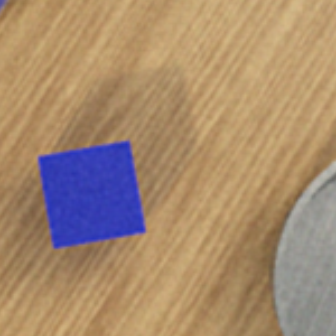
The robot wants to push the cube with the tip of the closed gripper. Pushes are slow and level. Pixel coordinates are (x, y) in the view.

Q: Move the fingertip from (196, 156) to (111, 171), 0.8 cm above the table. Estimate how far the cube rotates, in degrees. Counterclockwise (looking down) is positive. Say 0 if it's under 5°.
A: 14

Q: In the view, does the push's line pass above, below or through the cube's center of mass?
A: Above it

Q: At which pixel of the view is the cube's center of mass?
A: (90, 196)
